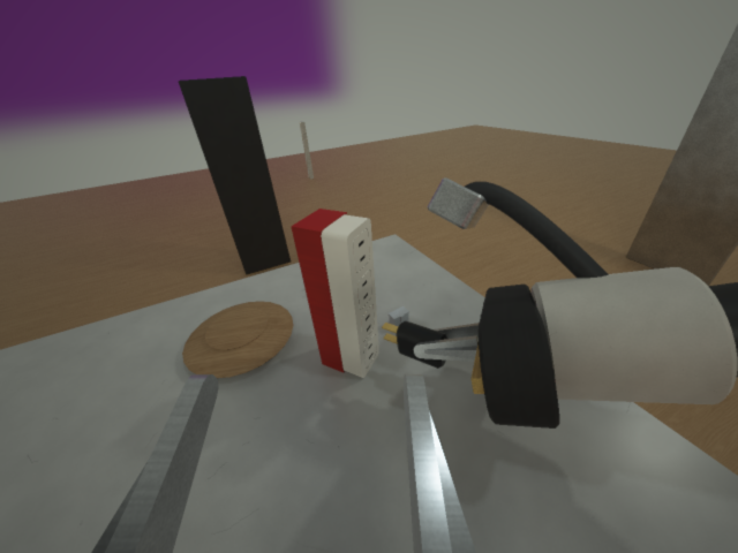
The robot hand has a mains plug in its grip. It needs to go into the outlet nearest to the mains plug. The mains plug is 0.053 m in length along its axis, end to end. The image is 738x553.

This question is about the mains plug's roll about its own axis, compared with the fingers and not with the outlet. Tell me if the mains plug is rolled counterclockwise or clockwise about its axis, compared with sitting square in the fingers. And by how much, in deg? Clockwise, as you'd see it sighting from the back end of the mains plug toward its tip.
Hard to tell from this view: probably between 19° counterclockwise and 51° counterclockwise. A closer look or another angle would help.
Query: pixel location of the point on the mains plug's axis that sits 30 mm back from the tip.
[416, 342]
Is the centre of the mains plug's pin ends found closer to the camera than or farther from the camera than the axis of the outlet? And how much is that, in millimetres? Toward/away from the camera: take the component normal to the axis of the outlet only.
Unclear from this view: somewhere between 7.0 mm closer and 5.0 mm farther. A closer look or another angle would help.
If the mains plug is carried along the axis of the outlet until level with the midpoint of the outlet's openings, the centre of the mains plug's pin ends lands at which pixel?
[366, 325]
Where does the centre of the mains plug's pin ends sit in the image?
[384, 330]
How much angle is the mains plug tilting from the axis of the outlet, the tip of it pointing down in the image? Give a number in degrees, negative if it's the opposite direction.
-2
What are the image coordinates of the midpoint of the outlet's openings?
[368, 322]
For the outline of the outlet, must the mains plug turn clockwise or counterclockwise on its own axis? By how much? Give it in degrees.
Unclear from this view: probably between 11° clockwise and 21° counterclockwise. I'd look again from closer, or from another side.
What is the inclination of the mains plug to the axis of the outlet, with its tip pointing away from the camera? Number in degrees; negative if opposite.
6
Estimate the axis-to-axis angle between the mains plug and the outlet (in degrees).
6°
